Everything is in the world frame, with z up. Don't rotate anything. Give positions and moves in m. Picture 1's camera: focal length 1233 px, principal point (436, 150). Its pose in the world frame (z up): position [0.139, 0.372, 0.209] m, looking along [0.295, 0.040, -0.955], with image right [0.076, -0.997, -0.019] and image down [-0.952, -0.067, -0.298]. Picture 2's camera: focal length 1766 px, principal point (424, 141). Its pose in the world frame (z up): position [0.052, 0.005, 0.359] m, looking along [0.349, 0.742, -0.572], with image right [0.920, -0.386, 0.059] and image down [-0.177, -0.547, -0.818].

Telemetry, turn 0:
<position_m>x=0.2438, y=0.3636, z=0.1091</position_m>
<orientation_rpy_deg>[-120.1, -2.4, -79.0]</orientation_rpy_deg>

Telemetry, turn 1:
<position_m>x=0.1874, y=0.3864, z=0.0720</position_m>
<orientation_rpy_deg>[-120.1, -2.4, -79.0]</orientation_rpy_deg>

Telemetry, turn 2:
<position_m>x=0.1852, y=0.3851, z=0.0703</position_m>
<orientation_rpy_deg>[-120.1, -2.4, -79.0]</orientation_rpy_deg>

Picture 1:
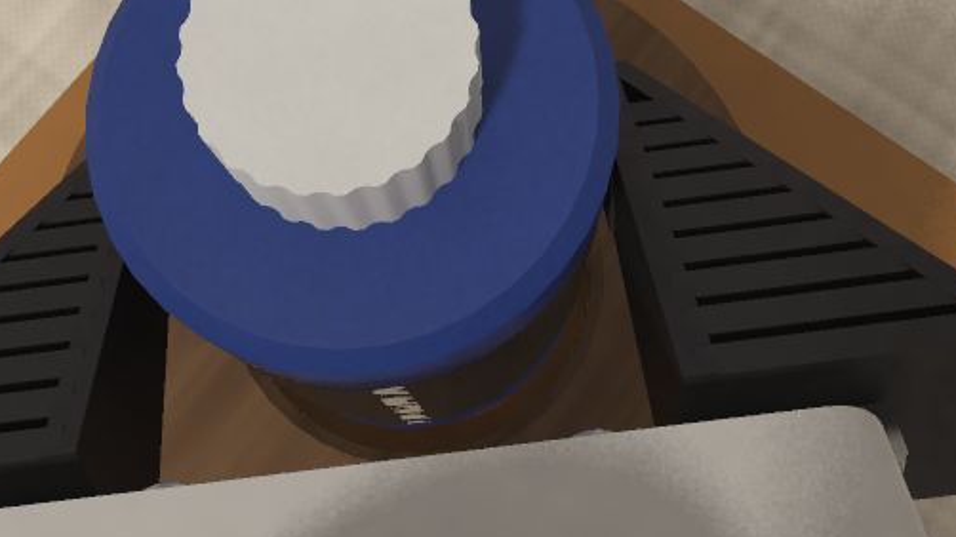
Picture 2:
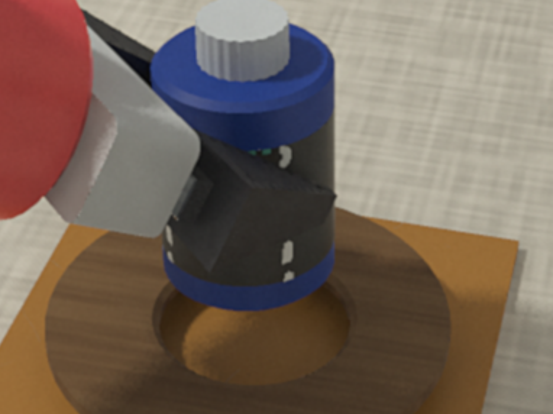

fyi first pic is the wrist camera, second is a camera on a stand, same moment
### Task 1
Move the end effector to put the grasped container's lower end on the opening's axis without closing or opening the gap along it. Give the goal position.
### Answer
x=0.1870, y=0.3852, z=0.0703

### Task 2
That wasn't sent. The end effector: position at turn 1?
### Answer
x=0.1874, y=0.3864, z=0.0720
